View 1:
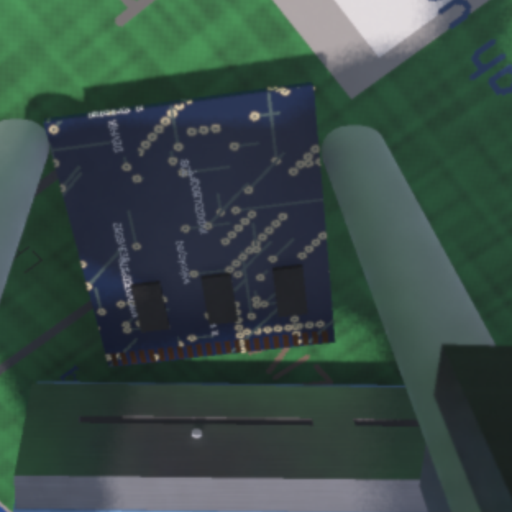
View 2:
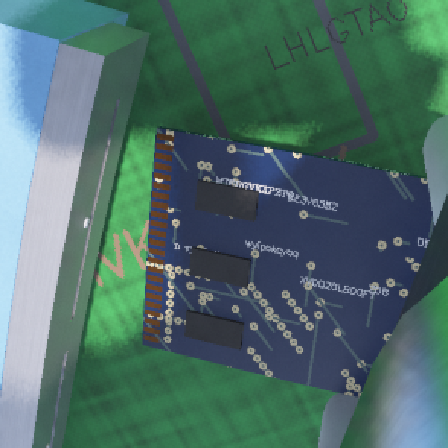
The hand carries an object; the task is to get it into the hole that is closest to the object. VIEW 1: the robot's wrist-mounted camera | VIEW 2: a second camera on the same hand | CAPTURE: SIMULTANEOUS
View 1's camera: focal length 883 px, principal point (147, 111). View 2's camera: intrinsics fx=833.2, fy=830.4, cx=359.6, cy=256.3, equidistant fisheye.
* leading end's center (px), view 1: (220, 352)
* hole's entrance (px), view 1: (195, 420)
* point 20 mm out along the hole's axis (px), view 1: (198, 339)
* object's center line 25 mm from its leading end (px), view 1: (204, 261)
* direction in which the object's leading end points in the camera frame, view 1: [0.17, 0.85, 0.50]
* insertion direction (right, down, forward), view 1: [-0.01, 0.93, 0.37]
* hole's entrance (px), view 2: (92, 215)
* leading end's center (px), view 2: (148, 240)
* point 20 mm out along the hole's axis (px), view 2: (188, 246)
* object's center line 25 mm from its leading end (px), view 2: (265, 265)
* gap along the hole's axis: 10.7 mm
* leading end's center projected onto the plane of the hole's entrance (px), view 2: (100, 224)
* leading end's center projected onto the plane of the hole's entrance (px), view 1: (218, 394)
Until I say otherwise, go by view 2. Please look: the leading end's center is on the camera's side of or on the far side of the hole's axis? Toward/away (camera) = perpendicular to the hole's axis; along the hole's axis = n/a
far side
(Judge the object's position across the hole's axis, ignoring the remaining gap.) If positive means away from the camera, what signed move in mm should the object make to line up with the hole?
-9.7 mm
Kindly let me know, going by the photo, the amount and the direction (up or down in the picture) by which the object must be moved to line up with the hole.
Up, 1.2 mm
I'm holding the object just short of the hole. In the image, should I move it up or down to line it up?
up
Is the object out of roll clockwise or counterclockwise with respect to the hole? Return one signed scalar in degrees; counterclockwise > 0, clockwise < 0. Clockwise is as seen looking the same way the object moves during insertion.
-1
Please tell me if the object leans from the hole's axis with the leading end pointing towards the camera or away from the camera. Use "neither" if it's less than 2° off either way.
away
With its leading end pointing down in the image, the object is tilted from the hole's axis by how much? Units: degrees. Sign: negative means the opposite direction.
+5
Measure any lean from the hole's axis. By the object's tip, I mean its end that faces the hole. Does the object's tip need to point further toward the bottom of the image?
No
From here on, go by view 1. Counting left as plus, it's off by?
-4.5 mm
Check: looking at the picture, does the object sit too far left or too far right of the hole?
Too far right
